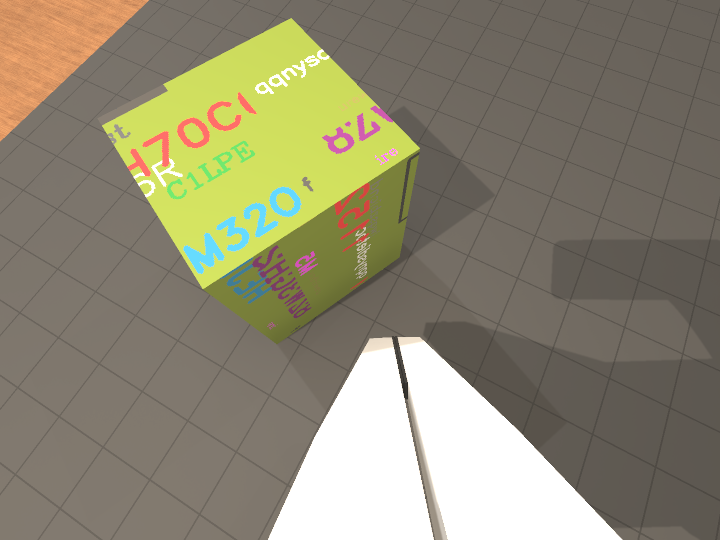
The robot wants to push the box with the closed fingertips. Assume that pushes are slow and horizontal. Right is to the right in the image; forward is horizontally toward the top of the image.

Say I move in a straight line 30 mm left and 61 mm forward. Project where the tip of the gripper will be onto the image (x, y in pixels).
(318, 201)

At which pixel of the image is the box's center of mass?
(283, 203)

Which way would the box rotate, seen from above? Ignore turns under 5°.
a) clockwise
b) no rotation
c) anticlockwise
c
